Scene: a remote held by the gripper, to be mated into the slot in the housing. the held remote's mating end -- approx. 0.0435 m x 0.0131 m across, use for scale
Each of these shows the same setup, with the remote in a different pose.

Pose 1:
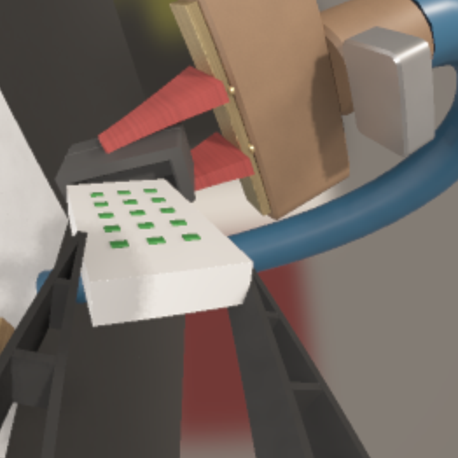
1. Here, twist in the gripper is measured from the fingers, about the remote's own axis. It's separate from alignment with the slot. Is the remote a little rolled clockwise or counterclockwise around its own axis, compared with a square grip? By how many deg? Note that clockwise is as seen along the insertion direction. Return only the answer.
counterclockwise, 13°
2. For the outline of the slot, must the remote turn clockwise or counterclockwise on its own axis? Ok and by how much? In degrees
counterclockwise, 19°

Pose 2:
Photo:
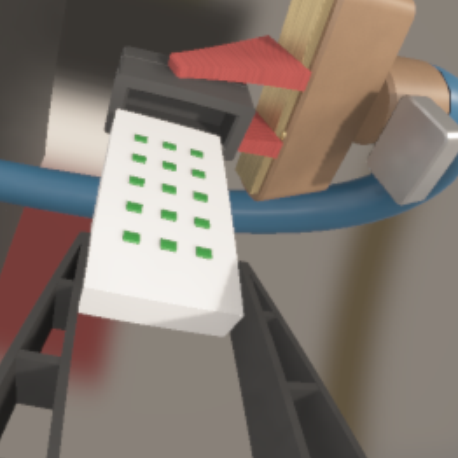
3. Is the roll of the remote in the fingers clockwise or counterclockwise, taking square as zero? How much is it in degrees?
clockwise, 2°
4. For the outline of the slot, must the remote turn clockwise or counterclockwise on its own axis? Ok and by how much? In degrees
counterclockwise, 2°

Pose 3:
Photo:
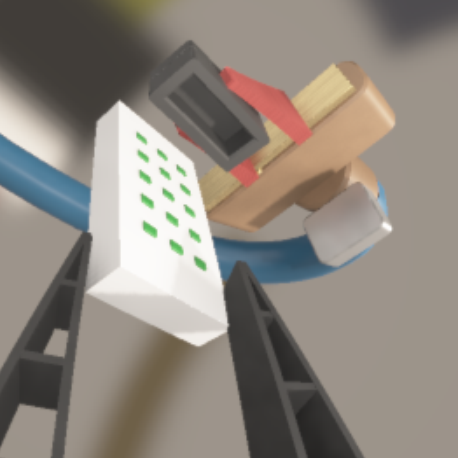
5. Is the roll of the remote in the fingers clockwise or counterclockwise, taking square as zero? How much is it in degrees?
clockwise, 31°
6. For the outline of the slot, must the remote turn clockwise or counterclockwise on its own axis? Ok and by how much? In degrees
0°

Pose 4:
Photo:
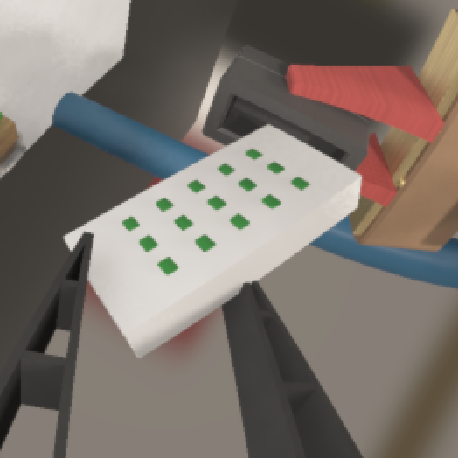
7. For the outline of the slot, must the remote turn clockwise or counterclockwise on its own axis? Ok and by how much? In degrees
clockwise, 26°

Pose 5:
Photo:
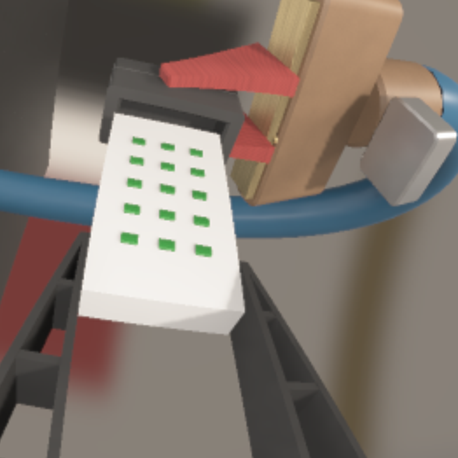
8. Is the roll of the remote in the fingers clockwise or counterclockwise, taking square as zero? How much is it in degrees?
counterclockwise, 2°
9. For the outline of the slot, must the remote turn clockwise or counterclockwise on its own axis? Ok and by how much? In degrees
0°

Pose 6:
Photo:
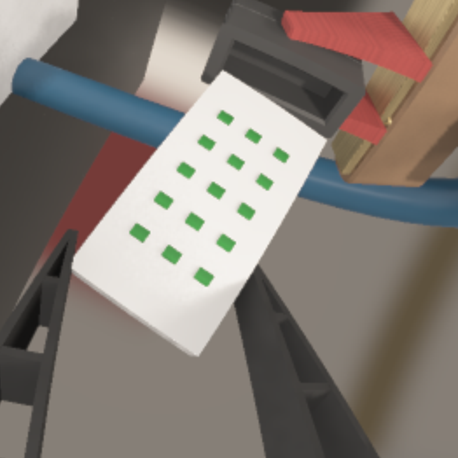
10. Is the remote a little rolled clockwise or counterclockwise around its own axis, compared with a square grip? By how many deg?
counterclockwise, 7°
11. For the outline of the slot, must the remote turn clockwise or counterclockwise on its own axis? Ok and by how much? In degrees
0°

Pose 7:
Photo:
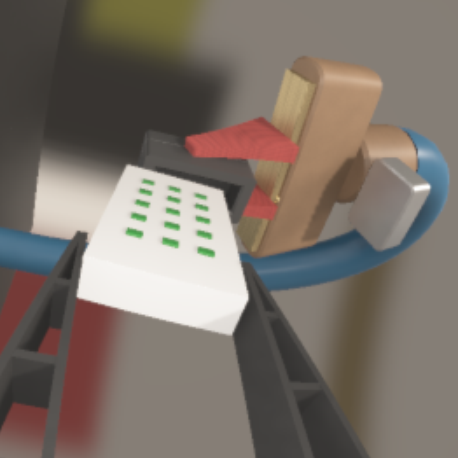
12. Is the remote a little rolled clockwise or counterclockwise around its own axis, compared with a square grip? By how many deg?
clockwise, 1°
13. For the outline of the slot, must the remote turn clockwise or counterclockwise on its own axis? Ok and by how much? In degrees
0°
